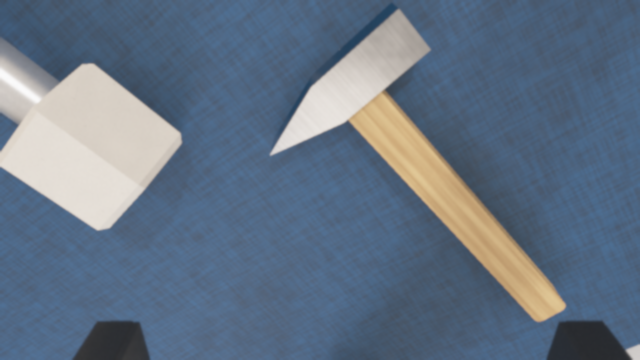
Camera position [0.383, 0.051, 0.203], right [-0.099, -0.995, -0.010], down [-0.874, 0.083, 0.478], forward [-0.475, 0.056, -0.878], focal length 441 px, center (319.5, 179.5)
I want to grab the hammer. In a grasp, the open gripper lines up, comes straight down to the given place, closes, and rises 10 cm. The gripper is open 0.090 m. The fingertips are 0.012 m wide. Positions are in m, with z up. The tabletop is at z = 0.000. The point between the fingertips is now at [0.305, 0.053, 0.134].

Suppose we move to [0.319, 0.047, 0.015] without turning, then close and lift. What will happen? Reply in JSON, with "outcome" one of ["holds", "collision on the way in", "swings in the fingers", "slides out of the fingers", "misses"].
{"outcome": "holds"}
